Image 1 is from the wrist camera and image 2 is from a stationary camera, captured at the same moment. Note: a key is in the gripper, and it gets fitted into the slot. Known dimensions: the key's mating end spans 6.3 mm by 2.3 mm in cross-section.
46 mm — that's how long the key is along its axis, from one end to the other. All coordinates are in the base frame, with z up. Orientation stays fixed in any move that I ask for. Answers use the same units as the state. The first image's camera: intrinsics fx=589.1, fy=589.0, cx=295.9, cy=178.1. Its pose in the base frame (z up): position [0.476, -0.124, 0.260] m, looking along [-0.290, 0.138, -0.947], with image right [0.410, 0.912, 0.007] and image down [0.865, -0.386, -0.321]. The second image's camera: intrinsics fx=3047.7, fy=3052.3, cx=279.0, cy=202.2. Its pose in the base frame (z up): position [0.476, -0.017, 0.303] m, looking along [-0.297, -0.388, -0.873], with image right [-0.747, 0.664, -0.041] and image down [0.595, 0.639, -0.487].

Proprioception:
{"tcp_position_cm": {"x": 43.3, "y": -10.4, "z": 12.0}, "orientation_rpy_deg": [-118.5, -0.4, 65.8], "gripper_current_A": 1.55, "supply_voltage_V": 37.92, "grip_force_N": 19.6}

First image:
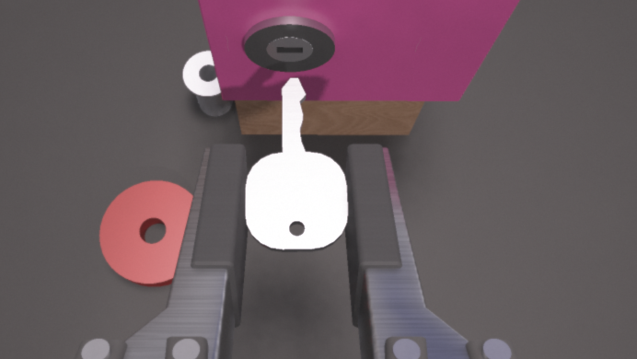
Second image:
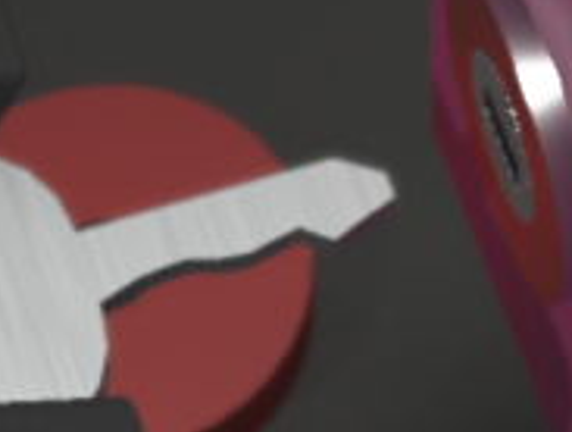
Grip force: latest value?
19.6 N
